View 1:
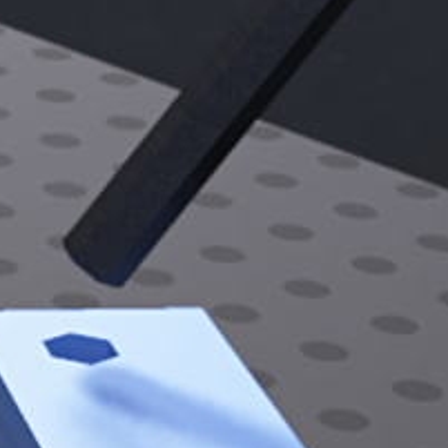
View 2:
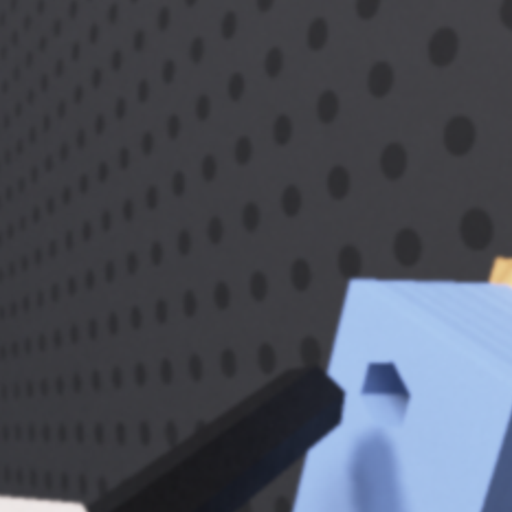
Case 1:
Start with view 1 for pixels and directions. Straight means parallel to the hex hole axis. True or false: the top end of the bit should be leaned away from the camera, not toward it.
False
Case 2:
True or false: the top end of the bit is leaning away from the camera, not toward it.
True
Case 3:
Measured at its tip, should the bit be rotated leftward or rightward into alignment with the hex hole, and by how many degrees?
Rightward, 32°
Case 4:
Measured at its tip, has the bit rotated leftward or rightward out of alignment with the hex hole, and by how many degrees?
Leftward, 32°
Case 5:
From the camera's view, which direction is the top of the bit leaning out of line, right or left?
Right
